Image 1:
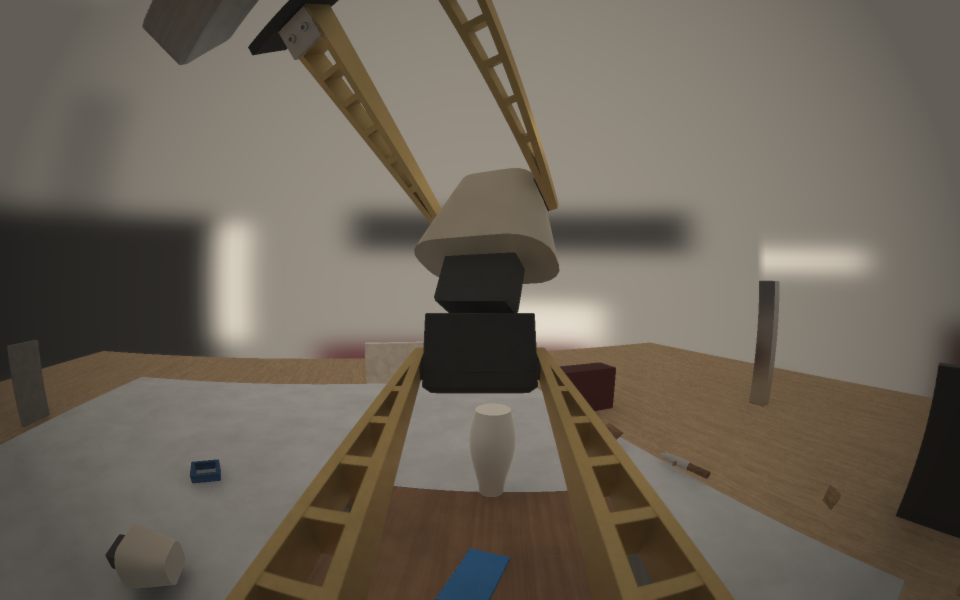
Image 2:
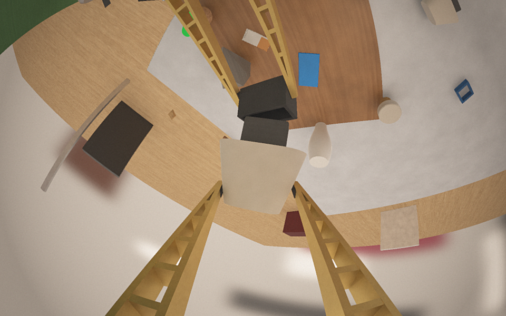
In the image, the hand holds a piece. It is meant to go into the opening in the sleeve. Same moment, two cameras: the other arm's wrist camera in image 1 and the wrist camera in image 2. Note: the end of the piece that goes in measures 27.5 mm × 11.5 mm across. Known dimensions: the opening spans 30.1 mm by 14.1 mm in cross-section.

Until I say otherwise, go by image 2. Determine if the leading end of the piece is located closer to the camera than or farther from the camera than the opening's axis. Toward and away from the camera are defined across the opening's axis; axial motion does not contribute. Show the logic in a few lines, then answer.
Image 2: tip at x=267, y=121, opening at x=267, y=117
Image 1: tip at x=474, y=307, opening at x=480, y=321
Let g be the gap along the axis, d the offset away from image 2's camera, and s the offset to the right in image 2
s ≈ 0.5 mm
In image 2 it looks 2.5 mm out along the axis: 0.88 g + 0.48 d = 2.5
In image 1 it looks 4.7 mm out along the axis: 0.96 g - 0.25 d - 0.14 s = 4.7
Solving: g = 4.3 mm, d = -2.6 mm
Answer: Closer

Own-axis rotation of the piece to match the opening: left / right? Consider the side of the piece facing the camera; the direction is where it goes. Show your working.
Across its tip, its midline runs from x=248, y=119 to x=288, y=124
Matched to the opening, that would run from x=251, y=122 to x=286, y=121
So it's rolled about 23° right
Answer: Left

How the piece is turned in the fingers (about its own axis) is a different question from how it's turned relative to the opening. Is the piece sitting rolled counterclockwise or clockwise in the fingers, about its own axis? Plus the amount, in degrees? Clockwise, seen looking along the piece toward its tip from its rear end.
Counterclockwise, 9 degrees

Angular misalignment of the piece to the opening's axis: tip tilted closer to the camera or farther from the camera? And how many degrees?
Closer, 8 degrees
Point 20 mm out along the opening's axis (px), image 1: x=480, y=268
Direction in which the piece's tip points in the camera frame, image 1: [-0.19, 0.90, -0.39]
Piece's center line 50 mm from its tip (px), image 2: x=253, y=200
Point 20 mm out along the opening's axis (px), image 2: x=266, y=146
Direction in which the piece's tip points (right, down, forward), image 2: [0.19, -0.97, 0.12]
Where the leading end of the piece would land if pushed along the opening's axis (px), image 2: x=268, y=115
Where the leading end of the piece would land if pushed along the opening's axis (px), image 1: x=474, y=319
